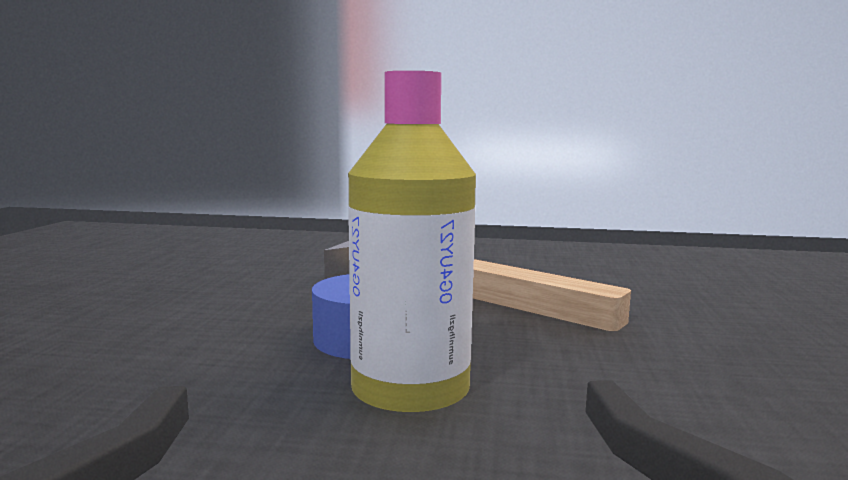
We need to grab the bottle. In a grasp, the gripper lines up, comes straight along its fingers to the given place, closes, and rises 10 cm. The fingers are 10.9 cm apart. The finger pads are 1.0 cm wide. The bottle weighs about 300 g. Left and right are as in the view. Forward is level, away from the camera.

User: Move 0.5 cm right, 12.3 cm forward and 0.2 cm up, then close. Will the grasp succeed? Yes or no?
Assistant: No

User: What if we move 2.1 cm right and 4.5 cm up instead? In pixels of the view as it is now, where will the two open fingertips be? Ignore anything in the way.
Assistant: (256, 240) and (676, 240)

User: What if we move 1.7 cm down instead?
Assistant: (192, 460) and (582, 453)

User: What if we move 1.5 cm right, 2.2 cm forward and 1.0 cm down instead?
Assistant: (265, 401) and (612, 396)
